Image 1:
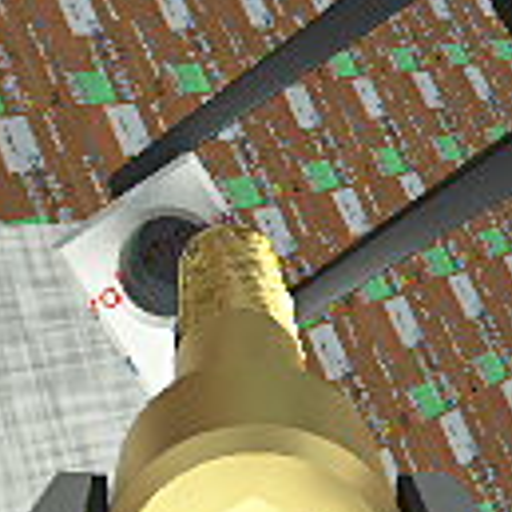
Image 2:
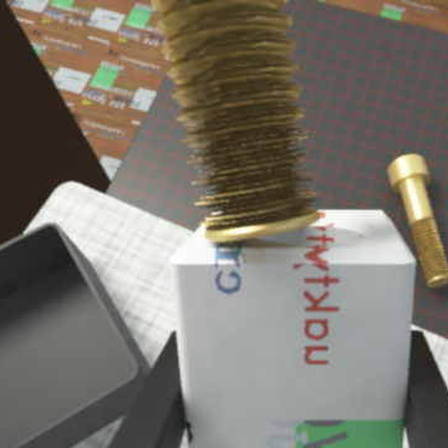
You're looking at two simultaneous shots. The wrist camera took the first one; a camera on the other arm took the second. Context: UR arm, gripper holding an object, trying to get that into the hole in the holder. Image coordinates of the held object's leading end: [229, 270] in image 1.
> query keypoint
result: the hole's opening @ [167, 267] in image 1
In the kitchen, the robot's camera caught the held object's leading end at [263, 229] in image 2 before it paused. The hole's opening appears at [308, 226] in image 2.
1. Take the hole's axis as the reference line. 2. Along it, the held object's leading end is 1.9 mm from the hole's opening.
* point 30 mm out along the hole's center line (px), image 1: [160, 284]
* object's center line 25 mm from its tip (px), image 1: [233, 311]
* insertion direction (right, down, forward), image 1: [0.01, -0.02, 1.00]
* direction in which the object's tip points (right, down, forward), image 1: [0.00, -0.21, 0.98]
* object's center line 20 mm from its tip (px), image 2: [239, 100]
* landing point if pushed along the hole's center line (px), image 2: [264, 240]
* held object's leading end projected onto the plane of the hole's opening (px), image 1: [229, 269]

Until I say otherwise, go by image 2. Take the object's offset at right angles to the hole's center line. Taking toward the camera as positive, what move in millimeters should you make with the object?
-9.6 mm

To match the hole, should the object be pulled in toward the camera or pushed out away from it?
Pushed out

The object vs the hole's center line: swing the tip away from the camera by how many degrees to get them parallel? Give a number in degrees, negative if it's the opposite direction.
6

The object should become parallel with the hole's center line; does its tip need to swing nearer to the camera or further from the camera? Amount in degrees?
6° further

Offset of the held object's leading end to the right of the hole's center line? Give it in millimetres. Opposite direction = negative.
-7.7

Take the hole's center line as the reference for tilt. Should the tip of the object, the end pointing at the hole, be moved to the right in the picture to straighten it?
No

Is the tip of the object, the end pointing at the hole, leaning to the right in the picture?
Yes
